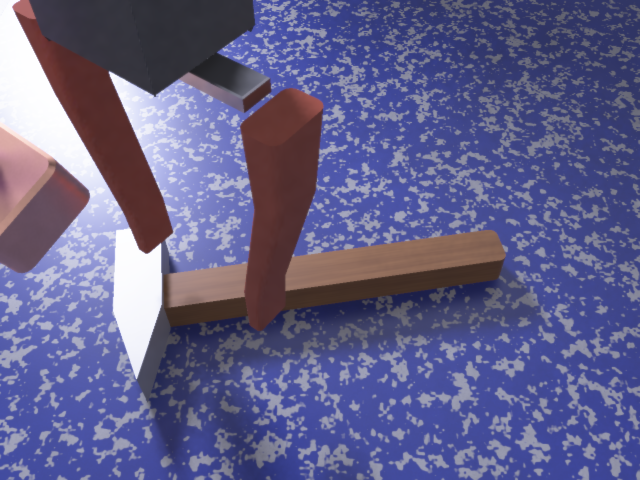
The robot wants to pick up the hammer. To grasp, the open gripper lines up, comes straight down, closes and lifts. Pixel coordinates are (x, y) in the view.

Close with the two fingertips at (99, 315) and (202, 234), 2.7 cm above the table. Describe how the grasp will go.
The fingers miss it, and close on air.
